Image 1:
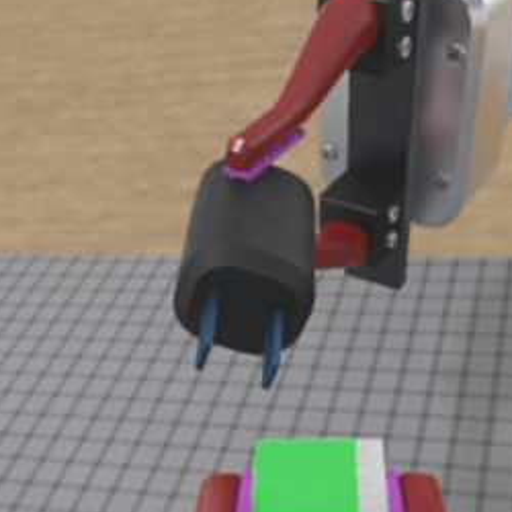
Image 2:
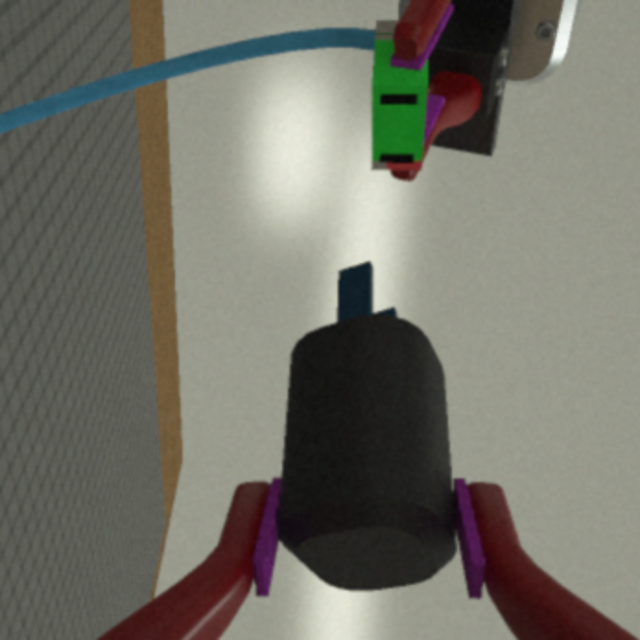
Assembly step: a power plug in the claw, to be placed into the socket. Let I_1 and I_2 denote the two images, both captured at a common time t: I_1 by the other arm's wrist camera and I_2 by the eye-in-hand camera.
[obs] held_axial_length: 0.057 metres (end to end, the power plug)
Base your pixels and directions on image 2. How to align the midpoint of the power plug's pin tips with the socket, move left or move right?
right
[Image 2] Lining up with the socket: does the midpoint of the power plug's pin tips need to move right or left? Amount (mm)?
4.1 mm right
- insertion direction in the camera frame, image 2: [0.07, -0.83, 0.55]
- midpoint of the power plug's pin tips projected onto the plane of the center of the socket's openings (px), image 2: (374,192)
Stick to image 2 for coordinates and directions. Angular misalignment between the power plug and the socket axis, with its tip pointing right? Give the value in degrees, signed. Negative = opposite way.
-2
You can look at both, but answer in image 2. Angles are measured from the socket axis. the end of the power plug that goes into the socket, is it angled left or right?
left
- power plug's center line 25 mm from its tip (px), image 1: (245,287)
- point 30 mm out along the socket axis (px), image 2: (394,233)
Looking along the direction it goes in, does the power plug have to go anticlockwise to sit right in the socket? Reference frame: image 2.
No
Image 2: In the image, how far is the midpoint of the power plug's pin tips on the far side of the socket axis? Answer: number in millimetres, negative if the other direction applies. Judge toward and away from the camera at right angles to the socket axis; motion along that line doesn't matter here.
14.7
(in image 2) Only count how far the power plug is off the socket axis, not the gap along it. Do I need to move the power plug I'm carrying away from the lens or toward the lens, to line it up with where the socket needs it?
I need to move it toward the lens.
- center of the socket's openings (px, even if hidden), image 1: (319,464)
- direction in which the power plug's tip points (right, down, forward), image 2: [0.03, -0.83, 0.56]
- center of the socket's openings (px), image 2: (397,130)
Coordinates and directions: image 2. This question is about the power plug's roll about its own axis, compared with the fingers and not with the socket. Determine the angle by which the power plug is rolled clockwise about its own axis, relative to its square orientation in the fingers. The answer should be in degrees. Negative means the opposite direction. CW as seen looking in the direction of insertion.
-22
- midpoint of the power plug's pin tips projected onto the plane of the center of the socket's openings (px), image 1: (224,485)
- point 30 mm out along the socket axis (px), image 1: (318,344)
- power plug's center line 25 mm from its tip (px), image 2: (368,393)
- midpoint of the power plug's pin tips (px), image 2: (368,290)
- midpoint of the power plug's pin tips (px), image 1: (237,368)
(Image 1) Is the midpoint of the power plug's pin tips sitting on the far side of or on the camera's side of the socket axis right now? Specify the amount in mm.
5.6 mm to the far side
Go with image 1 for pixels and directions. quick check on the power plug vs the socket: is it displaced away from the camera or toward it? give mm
away from the camera, 5.6 mm
